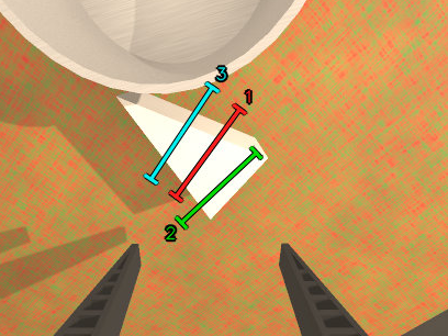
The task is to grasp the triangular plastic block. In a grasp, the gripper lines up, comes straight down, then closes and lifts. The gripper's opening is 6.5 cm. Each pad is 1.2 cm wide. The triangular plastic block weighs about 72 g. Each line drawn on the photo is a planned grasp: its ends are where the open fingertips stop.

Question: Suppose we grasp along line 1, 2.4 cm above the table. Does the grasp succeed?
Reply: Yes
